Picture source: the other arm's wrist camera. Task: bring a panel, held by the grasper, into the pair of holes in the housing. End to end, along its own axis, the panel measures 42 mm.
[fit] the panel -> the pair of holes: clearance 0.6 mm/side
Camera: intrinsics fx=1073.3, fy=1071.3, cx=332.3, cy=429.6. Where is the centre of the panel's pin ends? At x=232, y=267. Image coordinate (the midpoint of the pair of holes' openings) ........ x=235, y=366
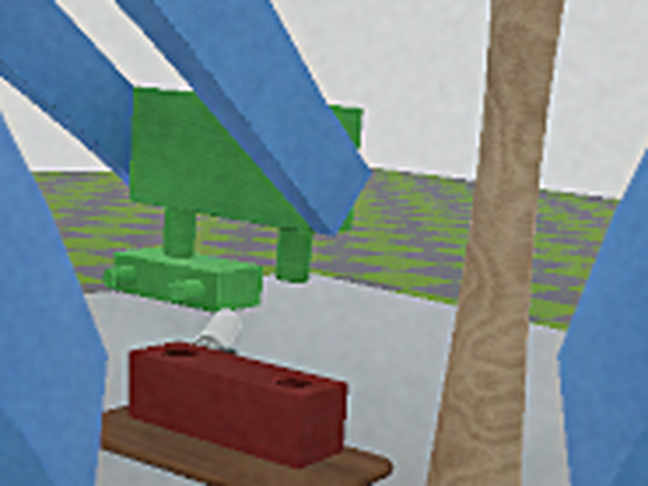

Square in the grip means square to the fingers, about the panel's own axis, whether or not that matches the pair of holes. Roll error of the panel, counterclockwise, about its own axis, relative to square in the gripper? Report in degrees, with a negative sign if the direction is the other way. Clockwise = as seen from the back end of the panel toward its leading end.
7.2

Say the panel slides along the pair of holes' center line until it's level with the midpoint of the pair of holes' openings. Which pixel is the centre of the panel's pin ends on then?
x=229, y=358

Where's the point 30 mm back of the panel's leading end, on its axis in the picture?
x=240, y=148

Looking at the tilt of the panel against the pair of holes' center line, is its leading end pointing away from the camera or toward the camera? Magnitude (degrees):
Toward, 0.9°

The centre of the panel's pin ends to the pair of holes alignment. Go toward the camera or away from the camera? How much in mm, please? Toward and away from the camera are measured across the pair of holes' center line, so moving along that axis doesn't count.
Unclear from this view: probably between 15.0 mm toward and 0.0 mm. A closer look or another angle would help.

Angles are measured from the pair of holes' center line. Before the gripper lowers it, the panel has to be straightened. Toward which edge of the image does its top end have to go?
Left

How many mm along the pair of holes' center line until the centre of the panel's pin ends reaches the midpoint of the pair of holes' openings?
24.0 mm
